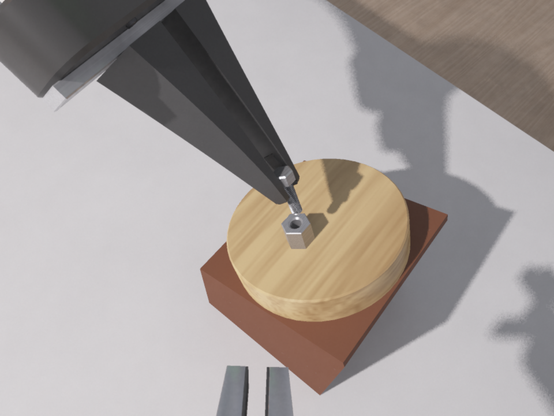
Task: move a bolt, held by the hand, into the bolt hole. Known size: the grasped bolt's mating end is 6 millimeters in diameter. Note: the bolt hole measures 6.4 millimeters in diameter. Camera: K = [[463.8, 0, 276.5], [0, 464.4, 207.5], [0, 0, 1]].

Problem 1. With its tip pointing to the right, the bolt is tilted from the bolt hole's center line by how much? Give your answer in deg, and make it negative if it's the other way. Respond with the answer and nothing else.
3
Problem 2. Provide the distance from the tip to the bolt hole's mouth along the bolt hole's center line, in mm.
10.4 mm
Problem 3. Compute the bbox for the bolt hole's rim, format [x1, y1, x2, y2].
[289, 218, 301, 227]
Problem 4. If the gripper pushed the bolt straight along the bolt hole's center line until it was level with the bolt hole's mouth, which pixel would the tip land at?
[301, 224]
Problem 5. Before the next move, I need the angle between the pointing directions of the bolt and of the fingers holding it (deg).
23°
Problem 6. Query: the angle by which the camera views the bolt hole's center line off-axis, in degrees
42°
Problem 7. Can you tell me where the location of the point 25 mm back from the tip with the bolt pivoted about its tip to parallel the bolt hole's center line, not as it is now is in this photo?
[286, 176]
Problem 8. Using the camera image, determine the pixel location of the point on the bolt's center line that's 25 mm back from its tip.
[282, 173]
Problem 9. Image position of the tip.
[297, 211]
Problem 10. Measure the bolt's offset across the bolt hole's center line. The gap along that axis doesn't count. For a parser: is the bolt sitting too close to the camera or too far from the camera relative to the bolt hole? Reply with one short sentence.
It is too close to the camera.
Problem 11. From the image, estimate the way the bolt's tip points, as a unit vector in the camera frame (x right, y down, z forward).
[0.31, 0.72, 0.62]
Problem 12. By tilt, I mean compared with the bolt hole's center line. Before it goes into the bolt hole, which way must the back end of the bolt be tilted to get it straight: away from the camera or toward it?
The back end must be tilted 7° toward the camera.
